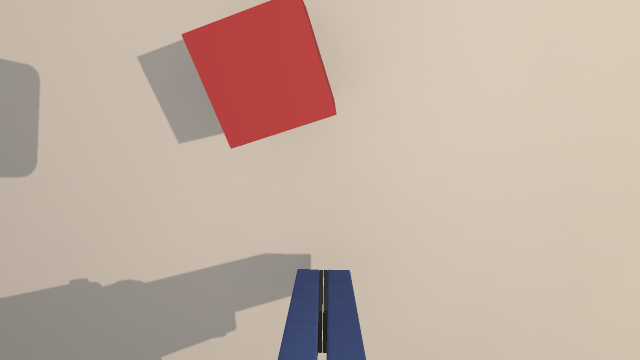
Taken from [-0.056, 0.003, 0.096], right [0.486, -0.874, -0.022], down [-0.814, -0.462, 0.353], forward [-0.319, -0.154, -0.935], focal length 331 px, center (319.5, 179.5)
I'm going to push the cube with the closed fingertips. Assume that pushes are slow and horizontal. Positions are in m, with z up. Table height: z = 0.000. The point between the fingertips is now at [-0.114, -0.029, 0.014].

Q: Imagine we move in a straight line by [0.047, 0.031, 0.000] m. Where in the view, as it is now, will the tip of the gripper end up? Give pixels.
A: [308, 101]

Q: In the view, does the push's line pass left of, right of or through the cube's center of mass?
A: Right of it

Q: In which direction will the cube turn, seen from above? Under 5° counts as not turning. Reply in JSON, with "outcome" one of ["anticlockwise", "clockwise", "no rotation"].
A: {"outcome": "anticlockwise"}
